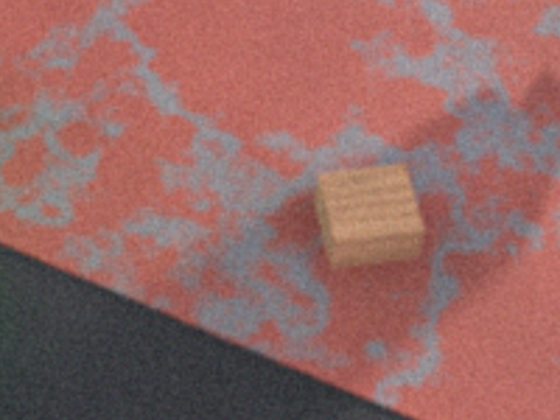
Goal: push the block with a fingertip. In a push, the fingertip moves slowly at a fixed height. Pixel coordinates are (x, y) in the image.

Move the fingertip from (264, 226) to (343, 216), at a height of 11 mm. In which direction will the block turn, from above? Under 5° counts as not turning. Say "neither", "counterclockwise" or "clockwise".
neither
